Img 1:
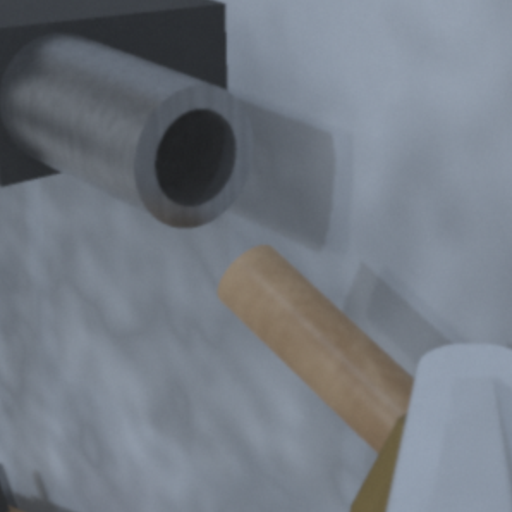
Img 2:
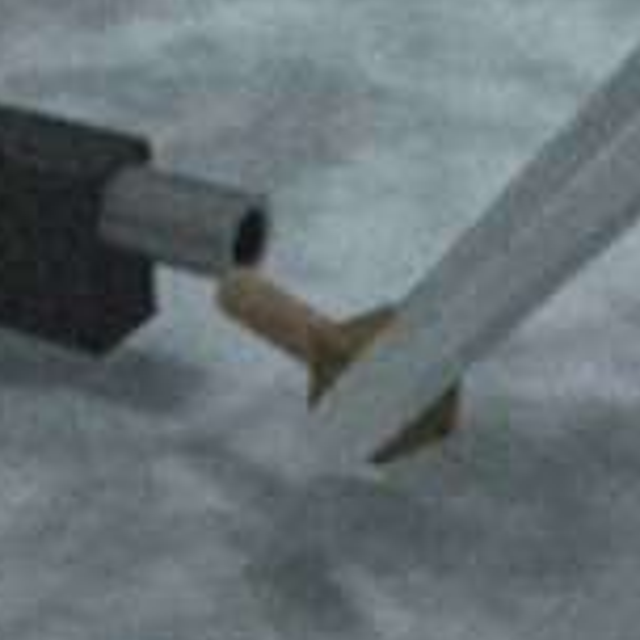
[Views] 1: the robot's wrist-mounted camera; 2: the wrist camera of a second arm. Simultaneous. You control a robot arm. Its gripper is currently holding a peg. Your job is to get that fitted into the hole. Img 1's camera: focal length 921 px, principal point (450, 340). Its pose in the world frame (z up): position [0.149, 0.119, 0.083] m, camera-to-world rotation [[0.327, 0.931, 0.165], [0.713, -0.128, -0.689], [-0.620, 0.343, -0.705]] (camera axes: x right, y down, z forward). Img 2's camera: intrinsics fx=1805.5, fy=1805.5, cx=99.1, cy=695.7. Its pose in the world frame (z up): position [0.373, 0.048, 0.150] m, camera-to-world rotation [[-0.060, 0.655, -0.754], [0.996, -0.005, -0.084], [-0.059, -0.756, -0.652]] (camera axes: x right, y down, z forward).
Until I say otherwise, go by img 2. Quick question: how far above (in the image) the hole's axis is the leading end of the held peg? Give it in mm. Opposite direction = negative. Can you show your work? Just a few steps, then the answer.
Leading end at (235, 291), hole at (248, 240)
Gap along the axis ≈ 4.3 mm
Pushed straight in, it lands at (208, 283)
Its miss has a component of 52.4 px toward the bottom of the picture
Scale that way ≈ 7.46 px/mm
Offset = 52.4 / 7.46 = 7.0 mm
Answer: -7.0

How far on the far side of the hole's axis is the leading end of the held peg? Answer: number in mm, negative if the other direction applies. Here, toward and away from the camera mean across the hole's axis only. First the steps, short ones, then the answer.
Img 2: leading end at (235, 291), hole at (248, 240)
Img 1: leading end at (247, 274), hole at (197, 158)
Let g be the gap along the axis, d the offset away from img 2's camera, and s the offset downward in img 2
s ≈ 7.0 mm
In img 2 it looks 0.1 mm out along the axis: 0.88 g + 0.47 d - 0.01 s = 0.1
In img 1 it looks 8.1 mm across the axis (down is positive): -1.0 d + 0.01 s = 8.1
Solving: g = 4.5 mm, d = -8.0 mm
Answer: -8.0

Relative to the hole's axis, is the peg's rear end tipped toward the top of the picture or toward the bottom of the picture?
down

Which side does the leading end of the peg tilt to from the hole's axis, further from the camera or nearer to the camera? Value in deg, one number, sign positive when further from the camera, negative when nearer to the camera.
+17

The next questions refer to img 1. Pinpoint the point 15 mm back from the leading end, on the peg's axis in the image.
(356, 378)

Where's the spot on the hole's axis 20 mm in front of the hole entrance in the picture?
(360, 229)

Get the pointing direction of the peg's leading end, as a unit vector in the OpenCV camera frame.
[-0.72, -0.64, 0.28]

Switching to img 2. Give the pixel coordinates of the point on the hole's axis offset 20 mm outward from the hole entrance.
(376, 272)

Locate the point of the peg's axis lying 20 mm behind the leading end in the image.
(332, 351)

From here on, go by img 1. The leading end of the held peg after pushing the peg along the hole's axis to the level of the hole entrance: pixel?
(217, 258)

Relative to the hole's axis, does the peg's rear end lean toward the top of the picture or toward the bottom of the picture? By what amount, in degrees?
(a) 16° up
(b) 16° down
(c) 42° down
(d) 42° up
b

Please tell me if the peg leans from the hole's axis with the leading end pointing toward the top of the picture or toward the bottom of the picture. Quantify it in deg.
16° up
